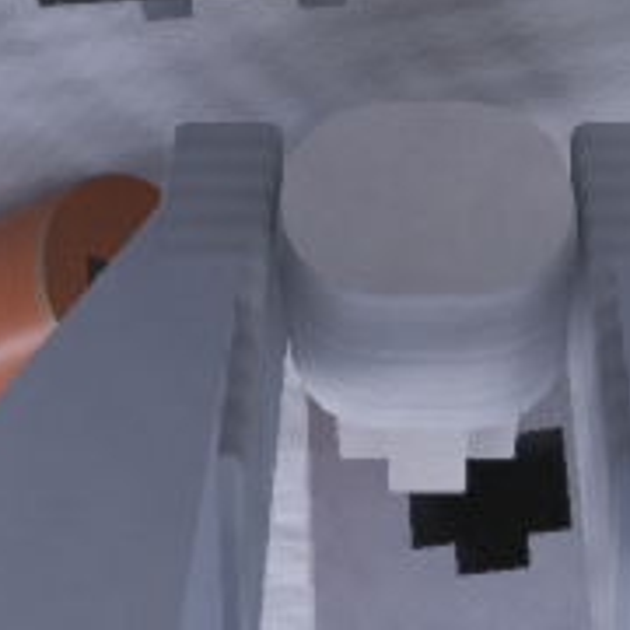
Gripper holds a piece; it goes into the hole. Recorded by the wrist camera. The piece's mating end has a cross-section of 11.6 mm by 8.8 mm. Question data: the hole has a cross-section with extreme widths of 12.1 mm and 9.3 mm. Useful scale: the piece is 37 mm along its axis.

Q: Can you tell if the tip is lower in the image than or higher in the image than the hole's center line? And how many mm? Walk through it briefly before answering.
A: Tip at x=427, y=411, hole at x=487, y=488
Gap along the axis ≈ 11.6 mm
Pushed straight in, it lands at x=482, y=439
Its miss has a component of 41.3 px up in the image
Scale that way ≈ 14.32 px/mm
Offset = 41.3 / 14.32 = 2.9 mm
Answer: higher, 2.9 mm

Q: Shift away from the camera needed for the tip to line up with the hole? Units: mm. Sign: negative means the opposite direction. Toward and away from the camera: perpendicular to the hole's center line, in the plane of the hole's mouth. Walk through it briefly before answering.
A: Tip at x=427, y=411, hole at x=487, y=488
Gap along the axis ≈ 11.6 mm
Pushed straight in, it lands at x=482, y=439
Its miss has a component of 24.3 px away from the camera
Scale that way ≈ 13.07 px/mm
Offset = 24.3 / 13.07 = 1.9 mm
Answer: -1.9

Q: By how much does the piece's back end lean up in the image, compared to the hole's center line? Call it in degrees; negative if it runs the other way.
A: +15

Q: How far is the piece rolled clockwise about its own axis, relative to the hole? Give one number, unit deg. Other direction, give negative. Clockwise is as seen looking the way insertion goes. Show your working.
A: Across its tip, its midline runs from x=342, y=411 to x=511, y=411
Matched to the hole, that would run from x=342, y=415 to x=511, y=407
So it's rolled about 3° clockwise
Answer: +3

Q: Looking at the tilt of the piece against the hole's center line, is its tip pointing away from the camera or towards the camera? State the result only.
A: away

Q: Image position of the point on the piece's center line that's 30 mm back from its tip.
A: x=427, y=244

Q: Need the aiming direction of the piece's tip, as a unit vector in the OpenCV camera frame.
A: [0.00, 0.55, 0.83]

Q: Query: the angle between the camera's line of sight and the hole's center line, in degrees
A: 21°

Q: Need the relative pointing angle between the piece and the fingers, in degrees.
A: 57°

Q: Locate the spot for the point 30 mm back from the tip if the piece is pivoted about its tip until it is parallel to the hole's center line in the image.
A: x=243, y=317
